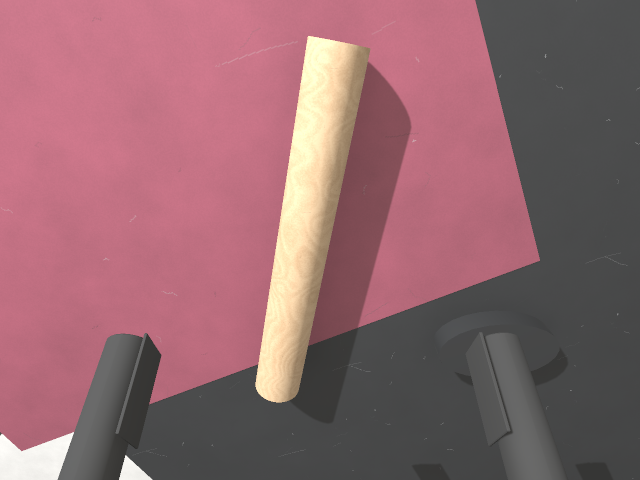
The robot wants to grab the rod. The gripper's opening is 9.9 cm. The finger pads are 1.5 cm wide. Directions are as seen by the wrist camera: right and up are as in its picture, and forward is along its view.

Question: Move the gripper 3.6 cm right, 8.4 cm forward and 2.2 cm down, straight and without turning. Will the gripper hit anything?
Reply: No.
